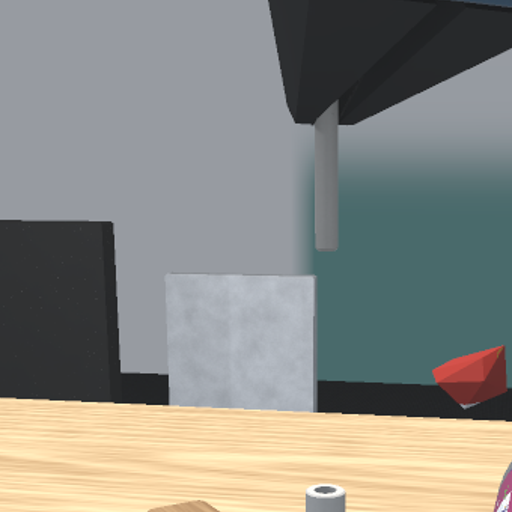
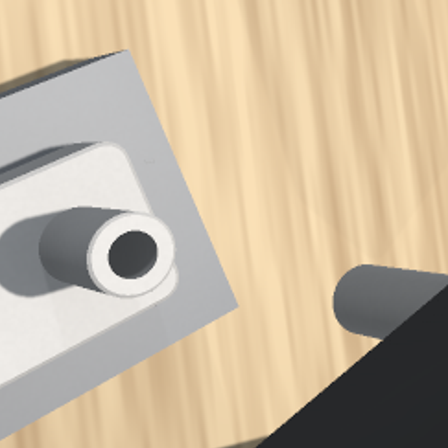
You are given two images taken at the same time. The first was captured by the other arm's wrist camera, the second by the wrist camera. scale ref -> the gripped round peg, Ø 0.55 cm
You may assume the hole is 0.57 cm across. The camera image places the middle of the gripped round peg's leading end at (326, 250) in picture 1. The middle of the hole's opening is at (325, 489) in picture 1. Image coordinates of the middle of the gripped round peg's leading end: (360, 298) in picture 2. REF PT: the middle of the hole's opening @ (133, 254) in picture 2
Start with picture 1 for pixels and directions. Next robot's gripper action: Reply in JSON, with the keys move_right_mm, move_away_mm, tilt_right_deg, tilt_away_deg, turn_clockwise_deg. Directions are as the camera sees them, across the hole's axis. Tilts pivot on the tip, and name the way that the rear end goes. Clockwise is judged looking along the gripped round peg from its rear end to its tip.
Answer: {"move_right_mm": -0.1, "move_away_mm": 0.1, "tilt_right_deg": 0, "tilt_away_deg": 0, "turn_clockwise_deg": 0}
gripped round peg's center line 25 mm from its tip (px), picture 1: (326, 142)
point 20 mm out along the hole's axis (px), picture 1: (325, 413)
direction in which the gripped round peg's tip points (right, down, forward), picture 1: [0.00, 0.97, 0.24]
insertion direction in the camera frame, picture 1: [0.00, 0.97, 0.24]
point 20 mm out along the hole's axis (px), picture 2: (190, 265)
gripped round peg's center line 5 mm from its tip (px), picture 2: (389, 303)
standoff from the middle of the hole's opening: 60.2 mm
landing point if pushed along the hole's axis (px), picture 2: (133, 255)
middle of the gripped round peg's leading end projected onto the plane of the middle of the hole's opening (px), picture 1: (325, 490)
